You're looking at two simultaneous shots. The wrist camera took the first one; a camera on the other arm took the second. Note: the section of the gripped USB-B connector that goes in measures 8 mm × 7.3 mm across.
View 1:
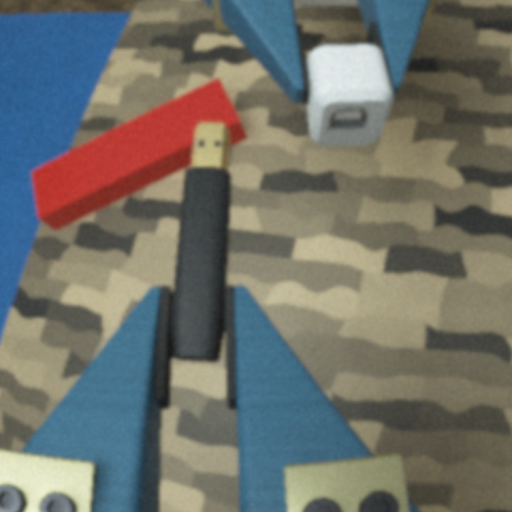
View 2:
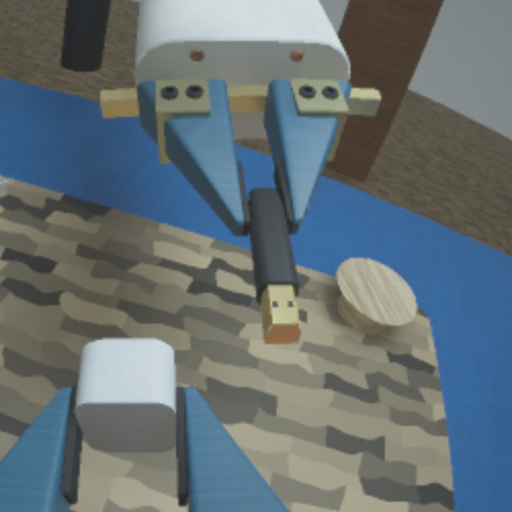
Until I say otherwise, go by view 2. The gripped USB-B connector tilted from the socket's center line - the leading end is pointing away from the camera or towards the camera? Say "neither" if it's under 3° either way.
neither
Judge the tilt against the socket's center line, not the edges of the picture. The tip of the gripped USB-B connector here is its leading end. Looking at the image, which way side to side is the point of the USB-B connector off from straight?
Left
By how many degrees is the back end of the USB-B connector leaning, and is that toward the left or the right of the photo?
4°, toward the right.
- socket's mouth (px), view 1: (348, 118)
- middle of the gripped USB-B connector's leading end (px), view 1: (212, 131)
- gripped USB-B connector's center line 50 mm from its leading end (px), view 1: (196, 351)
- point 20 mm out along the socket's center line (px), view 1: (360, 192)
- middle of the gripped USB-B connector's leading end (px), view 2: (283, 334)
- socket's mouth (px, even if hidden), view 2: (135, 359)
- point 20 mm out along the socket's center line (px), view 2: (138, 292)
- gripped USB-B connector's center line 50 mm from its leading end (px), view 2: (263, 202)
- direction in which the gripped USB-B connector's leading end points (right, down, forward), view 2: [-0.03, 0.69, -0.73]
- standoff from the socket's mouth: 4 mm
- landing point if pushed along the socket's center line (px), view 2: (286, 347)
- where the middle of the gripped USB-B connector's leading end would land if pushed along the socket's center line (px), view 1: (212, 118)
